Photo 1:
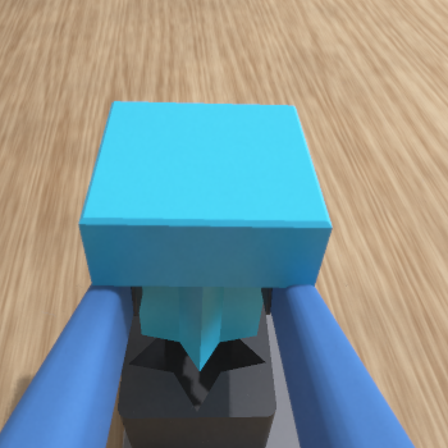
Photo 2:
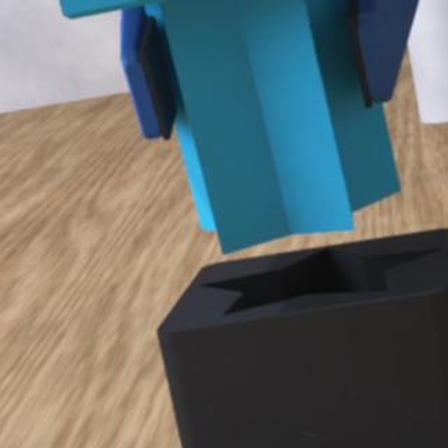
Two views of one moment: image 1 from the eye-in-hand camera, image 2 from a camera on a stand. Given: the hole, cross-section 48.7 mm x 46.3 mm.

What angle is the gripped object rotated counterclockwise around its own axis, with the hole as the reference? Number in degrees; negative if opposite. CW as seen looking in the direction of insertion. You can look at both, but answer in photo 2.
0
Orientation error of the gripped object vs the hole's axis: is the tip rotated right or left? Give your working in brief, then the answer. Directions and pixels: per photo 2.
Tip at [297, 218]
30 mm back along its center line: [260, 60]
If it were straight, that would be at [267, 57]
The difference has a component of 7.5 px left
At about 5.56 px/mm, that's 7.5 / 5.56 = 1.3 mm
Its back end leans asin(1.3 / 30) = 2° that way, so its tip points right
Final answer: right
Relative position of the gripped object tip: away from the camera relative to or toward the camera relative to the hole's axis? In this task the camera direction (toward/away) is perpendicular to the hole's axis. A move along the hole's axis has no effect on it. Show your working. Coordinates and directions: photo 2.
Photo 2: tip at [297, 218], hole at [315, 276]
Photo 1: tip at [199, 320], hole at [197, 343]
Let g be the gap along the axis, d the offset away from photo 2's camera, and s the offset to the right in photo 2
s ≈ -1.3 mm
In photo 2 it looks 11.1 mm out along the axis: 0.98 g + 0.21 d = 11.1
In photo 1 it looks 8.1 mm out along the axis: 0.51 g - 0.85 d - 0.09 s = 8.1
Solving: g = 11.8 mm, d = -2.3 mm
Final answer: toward
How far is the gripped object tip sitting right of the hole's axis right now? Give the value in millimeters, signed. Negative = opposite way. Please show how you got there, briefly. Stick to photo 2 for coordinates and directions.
Tip at [297, 218], hole at [315, 276]
Gap along the axis ≈ 11.9 mm
Pushed straight in, it lands at [309, 280]
Its miss has a component of 7.1 px left
Scale that way ≈ 5.32 px/mm
Offset = 7.1 / 5.32 = 1.3 mm
Final answer: -1.3
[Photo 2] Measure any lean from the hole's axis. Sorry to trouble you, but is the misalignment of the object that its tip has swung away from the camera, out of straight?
Yes
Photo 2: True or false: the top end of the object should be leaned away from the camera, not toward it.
True
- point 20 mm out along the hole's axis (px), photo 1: [196, 312]
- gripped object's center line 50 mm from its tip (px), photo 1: [203, 206]
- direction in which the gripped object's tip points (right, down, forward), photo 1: [-0.03, 0.69, 0.72]
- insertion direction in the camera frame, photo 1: [0.01, 0.64, 0.76]
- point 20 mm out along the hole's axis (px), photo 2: [296, 172]
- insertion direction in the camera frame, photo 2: [0.16, 0.95, 0.28]
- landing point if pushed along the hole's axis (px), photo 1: [199, 338]
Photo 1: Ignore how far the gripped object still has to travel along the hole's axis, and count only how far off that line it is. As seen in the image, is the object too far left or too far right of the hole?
Too far right
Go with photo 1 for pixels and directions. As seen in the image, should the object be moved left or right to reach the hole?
Left
